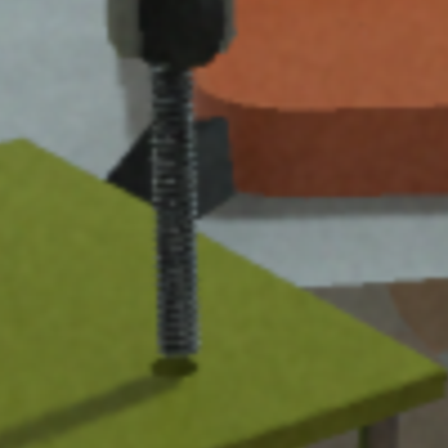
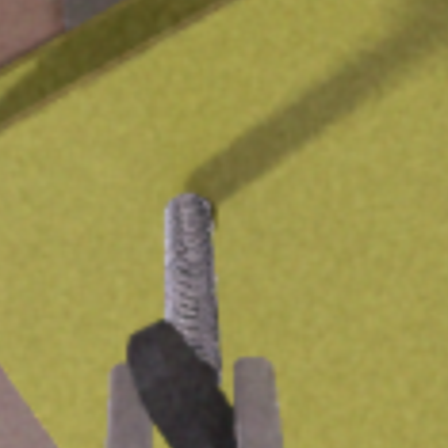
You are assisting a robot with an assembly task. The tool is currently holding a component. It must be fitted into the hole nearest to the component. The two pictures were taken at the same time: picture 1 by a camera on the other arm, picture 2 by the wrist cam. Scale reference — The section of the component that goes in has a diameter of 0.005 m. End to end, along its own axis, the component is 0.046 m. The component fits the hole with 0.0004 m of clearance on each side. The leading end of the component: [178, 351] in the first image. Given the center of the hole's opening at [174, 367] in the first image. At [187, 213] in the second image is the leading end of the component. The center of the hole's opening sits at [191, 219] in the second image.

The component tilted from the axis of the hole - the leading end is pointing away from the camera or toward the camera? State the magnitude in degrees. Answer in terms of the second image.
3° toward
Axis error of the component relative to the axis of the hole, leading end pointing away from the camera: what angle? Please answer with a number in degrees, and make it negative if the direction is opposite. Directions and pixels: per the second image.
-3
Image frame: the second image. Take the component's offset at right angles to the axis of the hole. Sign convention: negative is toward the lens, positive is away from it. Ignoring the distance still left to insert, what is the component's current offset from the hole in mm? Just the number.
-2
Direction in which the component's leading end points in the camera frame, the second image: [-0.04, -0.41, 0.91]
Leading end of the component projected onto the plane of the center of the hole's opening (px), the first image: [178, 374]
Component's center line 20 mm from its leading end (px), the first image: [174, 185]
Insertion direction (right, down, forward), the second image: [-0.03, -0.36, 0.93]
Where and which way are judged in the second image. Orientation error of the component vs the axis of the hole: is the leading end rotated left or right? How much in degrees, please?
1° left
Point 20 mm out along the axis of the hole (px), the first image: [172, 207]
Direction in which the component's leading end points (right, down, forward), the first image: [0.06, 0.92, 0.39]
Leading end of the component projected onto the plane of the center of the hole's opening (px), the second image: [187, 203]
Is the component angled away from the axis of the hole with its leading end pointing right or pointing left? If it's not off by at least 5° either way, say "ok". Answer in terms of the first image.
ok
